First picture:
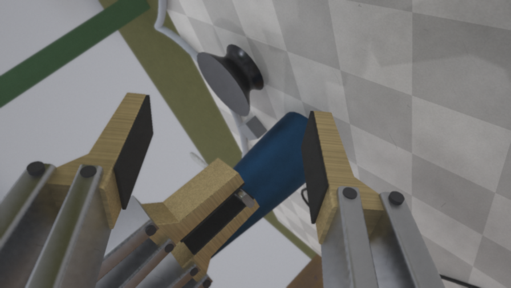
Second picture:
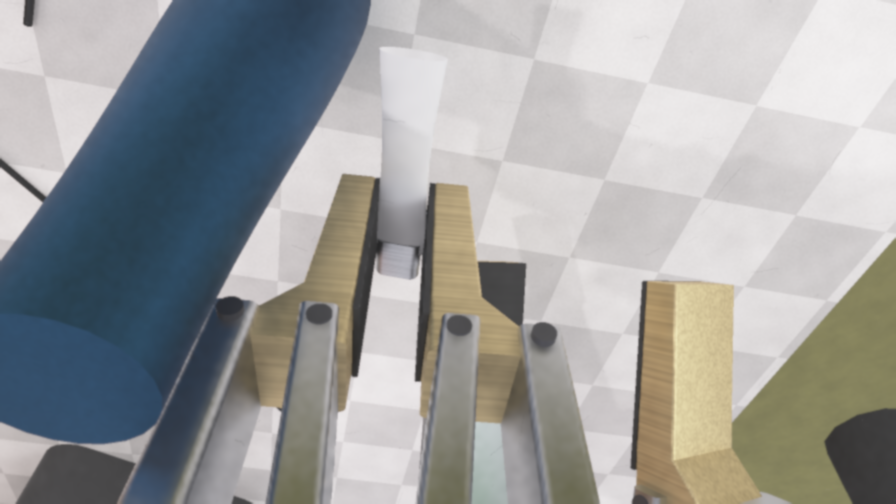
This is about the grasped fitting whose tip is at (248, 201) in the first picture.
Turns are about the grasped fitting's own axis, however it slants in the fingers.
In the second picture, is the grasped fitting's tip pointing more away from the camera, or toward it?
away

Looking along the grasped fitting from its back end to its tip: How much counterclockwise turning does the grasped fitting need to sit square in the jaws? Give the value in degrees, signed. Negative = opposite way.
8

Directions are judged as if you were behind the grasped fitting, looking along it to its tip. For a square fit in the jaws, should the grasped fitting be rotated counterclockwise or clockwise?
counterclockwise

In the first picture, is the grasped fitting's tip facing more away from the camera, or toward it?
toward
